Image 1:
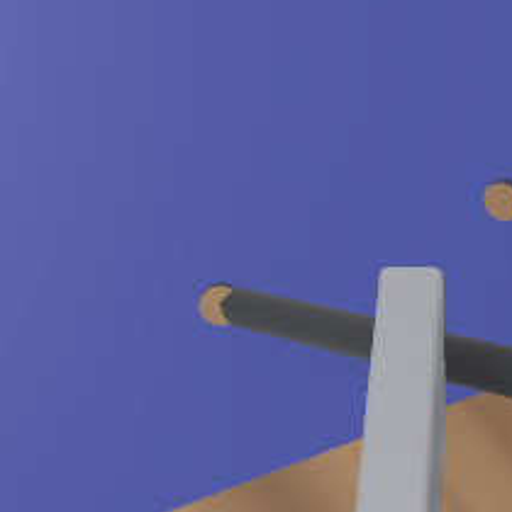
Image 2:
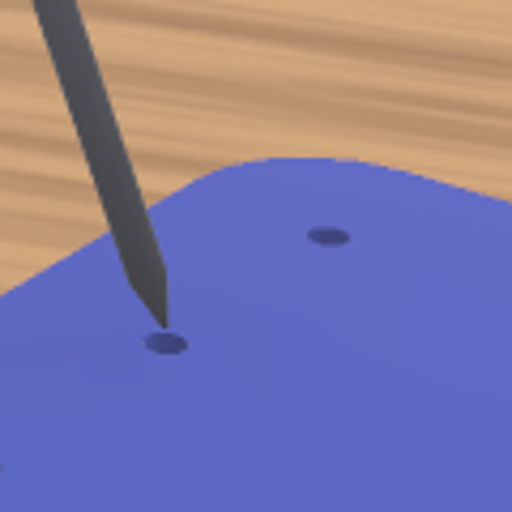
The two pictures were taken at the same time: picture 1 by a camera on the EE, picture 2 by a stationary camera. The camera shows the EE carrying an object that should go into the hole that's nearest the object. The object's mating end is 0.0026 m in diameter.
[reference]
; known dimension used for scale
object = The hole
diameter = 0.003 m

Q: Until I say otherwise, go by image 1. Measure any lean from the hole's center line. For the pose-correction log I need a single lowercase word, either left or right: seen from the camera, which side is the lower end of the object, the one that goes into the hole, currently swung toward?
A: left

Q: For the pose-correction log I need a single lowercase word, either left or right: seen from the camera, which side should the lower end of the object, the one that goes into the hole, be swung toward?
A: right

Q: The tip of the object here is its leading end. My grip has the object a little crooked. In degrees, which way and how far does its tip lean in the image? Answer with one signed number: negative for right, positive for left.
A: 18.2°

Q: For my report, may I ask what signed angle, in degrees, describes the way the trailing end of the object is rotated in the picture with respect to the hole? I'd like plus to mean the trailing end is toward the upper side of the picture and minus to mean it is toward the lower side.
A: -9.1°

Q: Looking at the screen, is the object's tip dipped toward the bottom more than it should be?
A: No

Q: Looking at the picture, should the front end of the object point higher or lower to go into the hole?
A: lower
